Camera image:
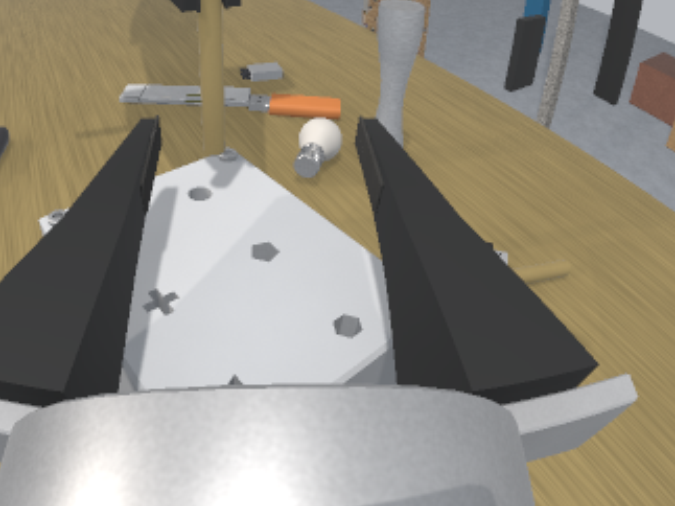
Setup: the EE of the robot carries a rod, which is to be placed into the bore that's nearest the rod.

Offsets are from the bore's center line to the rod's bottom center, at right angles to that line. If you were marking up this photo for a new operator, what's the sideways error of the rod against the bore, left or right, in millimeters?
Right, 5 mm
